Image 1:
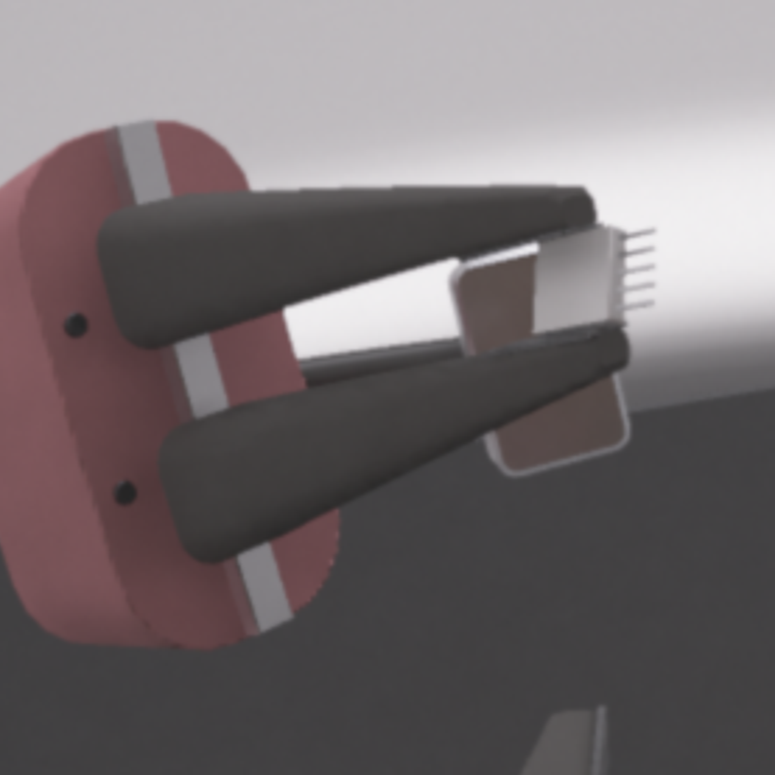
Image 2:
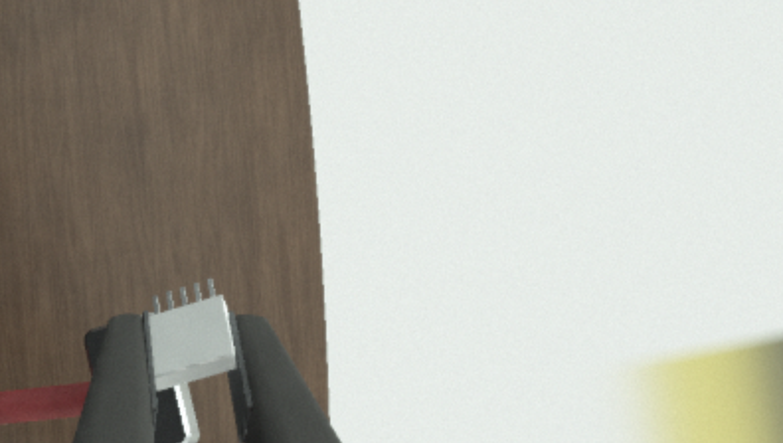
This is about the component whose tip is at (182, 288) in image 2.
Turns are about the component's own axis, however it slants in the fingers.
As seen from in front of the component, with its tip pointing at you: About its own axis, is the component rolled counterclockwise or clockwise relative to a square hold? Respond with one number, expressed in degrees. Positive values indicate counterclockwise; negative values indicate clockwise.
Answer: -23
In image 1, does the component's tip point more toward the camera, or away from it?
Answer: Toward
